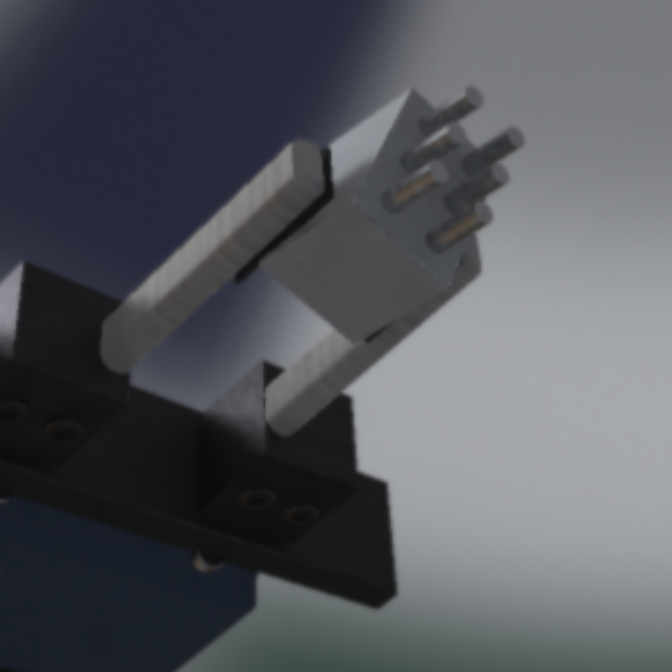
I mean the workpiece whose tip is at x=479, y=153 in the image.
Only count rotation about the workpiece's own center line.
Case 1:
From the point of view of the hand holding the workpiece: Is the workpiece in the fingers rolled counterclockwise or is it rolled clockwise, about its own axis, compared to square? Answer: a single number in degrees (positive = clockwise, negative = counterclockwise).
-19
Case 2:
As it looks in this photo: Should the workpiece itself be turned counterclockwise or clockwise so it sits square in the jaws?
counterclockwise
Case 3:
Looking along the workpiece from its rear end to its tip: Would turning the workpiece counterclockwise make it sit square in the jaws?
no
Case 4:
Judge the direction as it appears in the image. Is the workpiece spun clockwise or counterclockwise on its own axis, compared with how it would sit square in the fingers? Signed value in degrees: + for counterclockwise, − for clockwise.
-19
